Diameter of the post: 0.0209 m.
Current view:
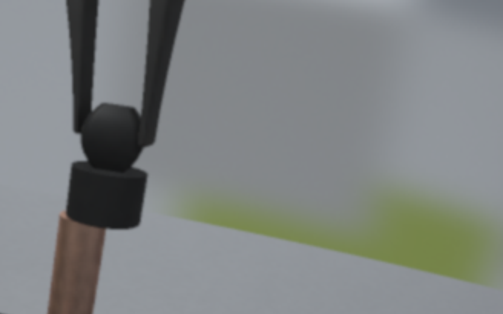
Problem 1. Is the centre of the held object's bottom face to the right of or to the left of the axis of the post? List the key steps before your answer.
Leading end at (102,218), post at (83,216)
Gap along the axis ≈ 0.8 mm
Pushed straight on, it lands at (102,219)
Its miss has a component of 19.2 px to the right
Scale that way ≈ 2.34 px/mm
Offset = 19.2 / 2.34 = 8.2 mm
=> right
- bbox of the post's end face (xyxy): [59, 209, 107, 224]
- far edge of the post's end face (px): (84,210)
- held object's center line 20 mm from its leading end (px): (109,172)
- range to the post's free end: 23.8 cm
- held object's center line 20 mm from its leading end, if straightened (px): (109,172)
